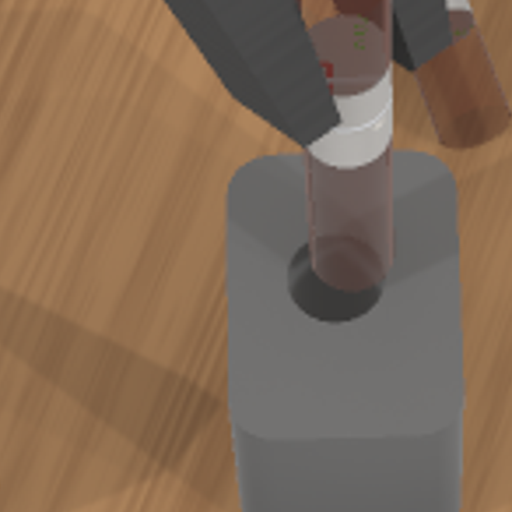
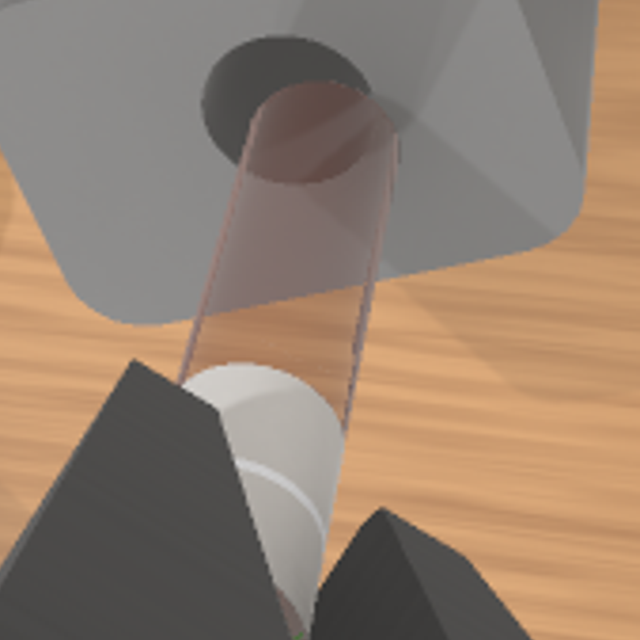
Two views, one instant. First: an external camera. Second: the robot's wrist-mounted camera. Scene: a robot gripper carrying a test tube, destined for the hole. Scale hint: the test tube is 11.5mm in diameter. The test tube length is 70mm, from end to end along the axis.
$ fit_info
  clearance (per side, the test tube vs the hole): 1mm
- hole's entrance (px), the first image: x=336, y=278
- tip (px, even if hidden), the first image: x=351, y=256
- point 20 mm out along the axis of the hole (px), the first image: x=332, y=207
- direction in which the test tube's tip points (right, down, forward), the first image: [0.06, 0.40, 0.91]
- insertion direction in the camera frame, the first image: [0.06, 0.40, 0.91]
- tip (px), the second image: x=325, y=139
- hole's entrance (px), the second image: x=288, y=111
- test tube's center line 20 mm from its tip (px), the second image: x=287, y=295
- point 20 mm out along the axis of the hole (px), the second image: x=247, y=264
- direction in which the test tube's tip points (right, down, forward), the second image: [0.29, -0.53, 0.80]
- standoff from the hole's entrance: 1 mm
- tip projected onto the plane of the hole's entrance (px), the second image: x=327, y=128
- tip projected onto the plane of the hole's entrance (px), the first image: x=352, y=261
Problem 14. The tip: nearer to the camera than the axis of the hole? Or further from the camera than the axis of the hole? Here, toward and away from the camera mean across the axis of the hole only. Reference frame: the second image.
further
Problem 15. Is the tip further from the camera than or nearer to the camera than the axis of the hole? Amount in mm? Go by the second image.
further, 1 mm
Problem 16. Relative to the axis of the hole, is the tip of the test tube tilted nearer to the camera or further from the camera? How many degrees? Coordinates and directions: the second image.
0°
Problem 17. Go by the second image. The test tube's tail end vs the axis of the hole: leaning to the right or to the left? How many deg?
0°
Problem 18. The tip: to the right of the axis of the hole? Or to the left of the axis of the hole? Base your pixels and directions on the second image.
right
